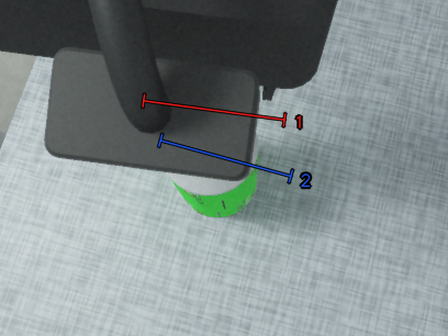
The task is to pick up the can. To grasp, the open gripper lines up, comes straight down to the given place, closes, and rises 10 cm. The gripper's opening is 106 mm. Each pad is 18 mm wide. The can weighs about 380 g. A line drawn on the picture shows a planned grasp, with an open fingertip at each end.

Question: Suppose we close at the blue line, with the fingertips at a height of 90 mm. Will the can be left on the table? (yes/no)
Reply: no
